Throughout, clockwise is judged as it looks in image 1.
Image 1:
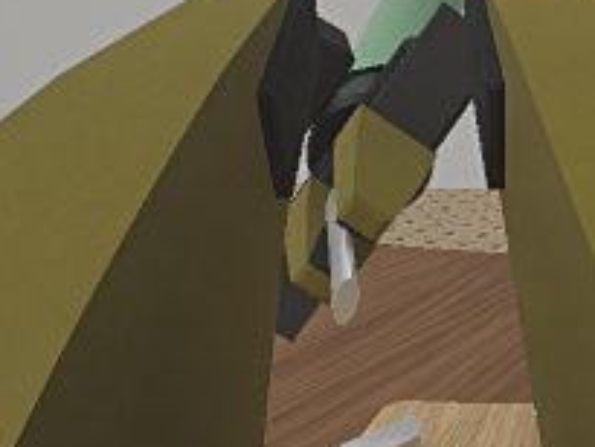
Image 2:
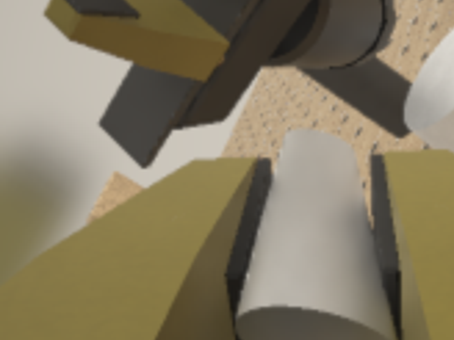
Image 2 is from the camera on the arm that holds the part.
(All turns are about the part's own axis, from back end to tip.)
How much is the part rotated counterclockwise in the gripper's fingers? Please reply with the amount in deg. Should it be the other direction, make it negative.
19
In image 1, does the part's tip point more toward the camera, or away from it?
Toward
